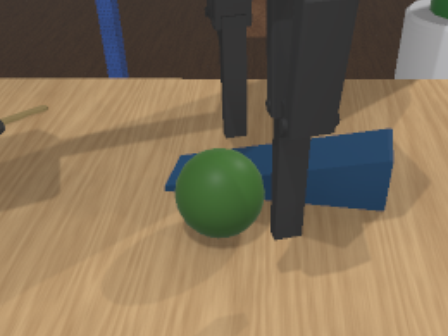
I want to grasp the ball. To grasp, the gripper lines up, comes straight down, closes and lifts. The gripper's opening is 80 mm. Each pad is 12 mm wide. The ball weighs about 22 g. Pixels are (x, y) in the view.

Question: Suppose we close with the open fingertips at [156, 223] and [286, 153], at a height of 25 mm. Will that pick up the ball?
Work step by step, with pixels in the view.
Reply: Way in: clear.
The fingers overlap it by 16 mm from their tips.
Width at the pads: 39 mm
Once gripped, the pads press on it about 10° from head-on.
Weight: about 22 g
Center of mass: [219, 193], 3 mm horizontally from the middle of where it's gripped
The pads can hold that.
Answer: Yes.
